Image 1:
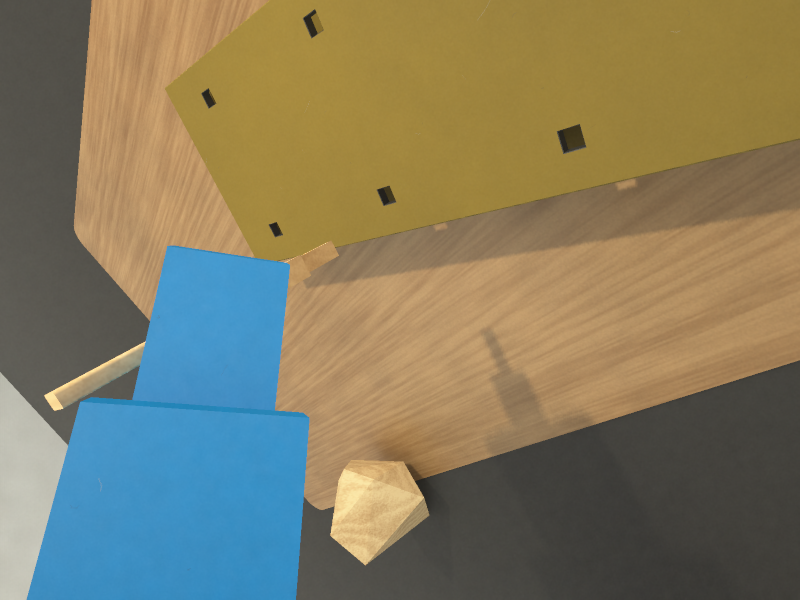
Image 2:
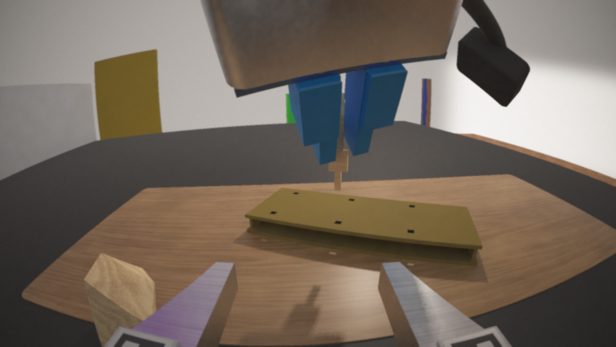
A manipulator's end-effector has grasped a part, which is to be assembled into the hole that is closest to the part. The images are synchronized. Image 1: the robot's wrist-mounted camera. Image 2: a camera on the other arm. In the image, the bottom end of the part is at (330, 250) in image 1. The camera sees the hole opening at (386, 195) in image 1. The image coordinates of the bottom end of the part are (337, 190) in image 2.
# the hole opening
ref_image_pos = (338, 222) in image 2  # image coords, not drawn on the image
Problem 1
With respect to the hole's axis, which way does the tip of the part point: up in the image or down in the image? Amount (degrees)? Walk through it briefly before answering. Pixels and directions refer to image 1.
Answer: Tip at (330, 250)
50 mm back along its center line: (165, 340)
If it were straight, that would be at (173, 354)
The difference has a component of 16.2 px up in the image
At about 4.96 px/mm, that's 16.2 / 4.96 = 3.3 mm
Its rear end leans asin(3.3 / 50) = 4° that way, so its tip points down in the image
Final answer: 4° down

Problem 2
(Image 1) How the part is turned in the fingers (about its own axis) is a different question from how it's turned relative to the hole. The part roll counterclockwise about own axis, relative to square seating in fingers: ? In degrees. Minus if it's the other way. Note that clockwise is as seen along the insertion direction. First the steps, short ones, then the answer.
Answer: Across its tip, its midline runs from (326, 242) to (334, 257)
Square in the fingers, that would run from (324, 244) to (335, 256)
So it's rolled about 23° clockwise
Final answer: -23

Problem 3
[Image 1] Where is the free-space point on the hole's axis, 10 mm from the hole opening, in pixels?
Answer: (367, 208)

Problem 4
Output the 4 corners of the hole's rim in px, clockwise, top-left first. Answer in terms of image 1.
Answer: (377, 190), (389, 186), (395, 202), (383, 205)

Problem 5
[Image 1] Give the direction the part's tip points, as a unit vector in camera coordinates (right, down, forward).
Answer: [0.58, -0.43, 0.69]

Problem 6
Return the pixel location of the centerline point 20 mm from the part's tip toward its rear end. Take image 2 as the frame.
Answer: (338, 164)

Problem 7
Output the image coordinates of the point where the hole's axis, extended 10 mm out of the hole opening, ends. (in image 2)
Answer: (338, 211)

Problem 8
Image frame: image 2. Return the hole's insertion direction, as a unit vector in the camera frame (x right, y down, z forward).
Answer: [0.02, 0.96, 0.29]

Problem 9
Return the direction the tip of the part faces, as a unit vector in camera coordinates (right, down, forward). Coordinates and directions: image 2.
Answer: [-0.01, 0.97, 0.23]

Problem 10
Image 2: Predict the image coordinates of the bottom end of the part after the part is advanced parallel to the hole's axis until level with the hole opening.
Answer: (336, 224)

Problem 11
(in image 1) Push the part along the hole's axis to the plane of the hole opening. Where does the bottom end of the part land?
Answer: (392, 208)
